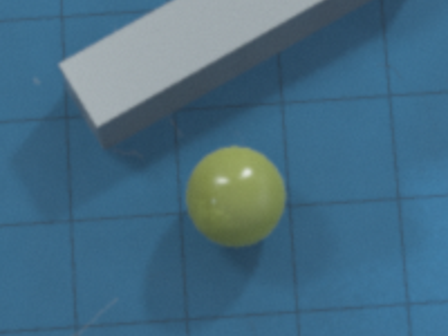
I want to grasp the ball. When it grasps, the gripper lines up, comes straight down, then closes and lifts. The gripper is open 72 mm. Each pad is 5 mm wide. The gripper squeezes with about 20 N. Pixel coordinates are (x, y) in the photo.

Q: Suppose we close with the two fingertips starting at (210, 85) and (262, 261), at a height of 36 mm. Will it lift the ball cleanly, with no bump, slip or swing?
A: No.
